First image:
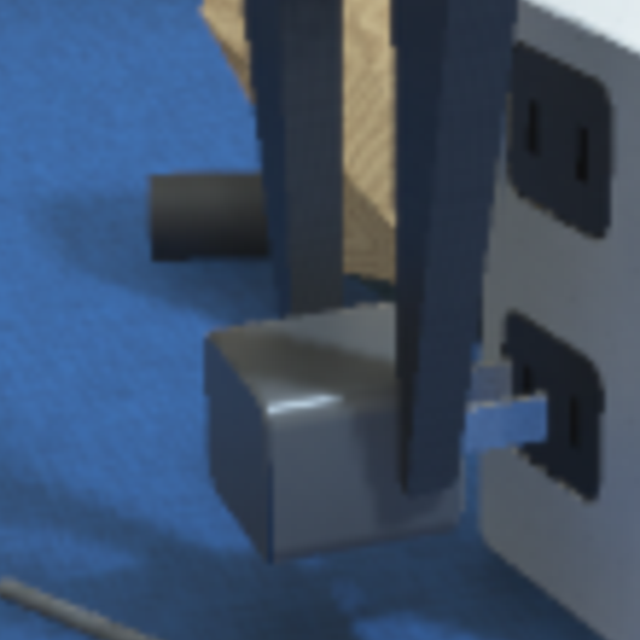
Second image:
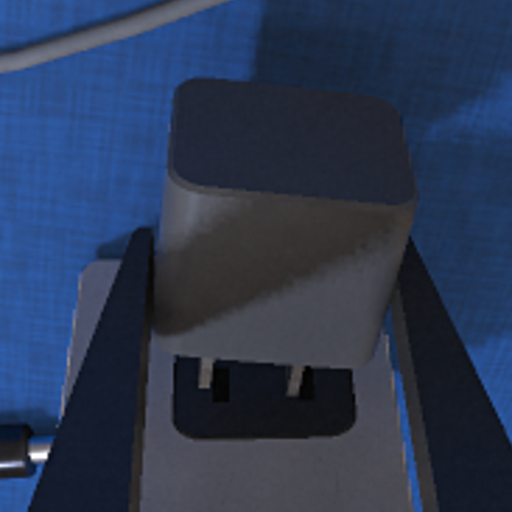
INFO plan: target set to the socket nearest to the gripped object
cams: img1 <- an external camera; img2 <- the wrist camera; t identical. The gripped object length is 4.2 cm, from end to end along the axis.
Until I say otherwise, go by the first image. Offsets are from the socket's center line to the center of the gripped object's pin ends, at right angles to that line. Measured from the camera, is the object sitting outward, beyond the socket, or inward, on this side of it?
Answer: Inward

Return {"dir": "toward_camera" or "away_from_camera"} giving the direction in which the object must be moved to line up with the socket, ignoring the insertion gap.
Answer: {"dir": "away_from_camera"}

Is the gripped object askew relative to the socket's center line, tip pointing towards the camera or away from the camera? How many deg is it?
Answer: Towards, 7 degrees

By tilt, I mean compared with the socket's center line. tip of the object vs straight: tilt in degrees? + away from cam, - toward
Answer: -7°

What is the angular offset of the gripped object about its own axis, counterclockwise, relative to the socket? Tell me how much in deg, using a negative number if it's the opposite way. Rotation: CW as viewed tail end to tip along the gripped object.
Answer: 0
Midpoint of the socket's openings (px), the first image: (550, 406)
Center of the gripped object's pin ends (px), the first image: (529, 398)
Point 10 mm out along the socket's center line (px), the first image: (487, 421)
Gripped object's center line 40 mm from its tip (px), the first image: (250, 444)
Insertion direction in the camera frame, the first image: [0.92, -0.24, 0.31]
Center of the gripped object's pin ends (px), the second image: (247, 377)
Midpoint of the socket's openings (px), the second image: (263, 383)
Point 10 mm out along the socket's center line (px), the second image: (262, 336)
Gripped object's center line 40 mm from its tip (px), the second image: (289, 151)
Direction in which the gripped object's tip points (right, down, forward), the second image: [-0.17, 0.80, 0.57]
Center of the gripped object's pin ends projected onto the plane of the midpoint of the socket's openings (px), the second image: (248, 399)
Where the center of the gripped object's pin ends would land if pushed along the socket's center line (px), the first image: (559, 390)

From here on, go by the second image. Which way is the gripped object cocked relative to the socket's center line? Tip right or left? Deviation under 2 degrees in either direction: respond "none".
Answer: Left
